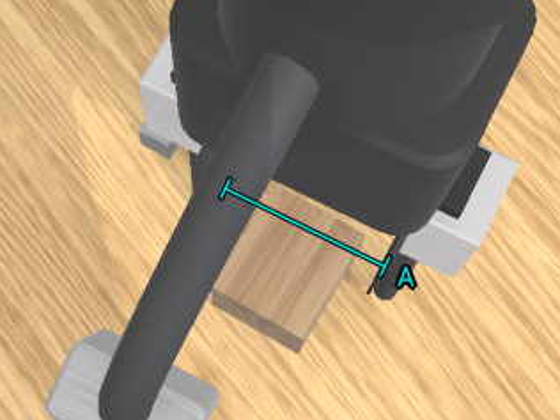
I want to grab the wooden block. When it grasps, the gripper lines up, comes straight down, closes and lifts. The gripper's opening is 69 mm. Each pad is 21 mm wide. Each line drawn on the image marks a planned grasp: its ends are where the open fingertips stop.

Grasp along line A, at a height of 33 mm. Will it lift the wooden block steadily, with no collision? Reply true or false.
false
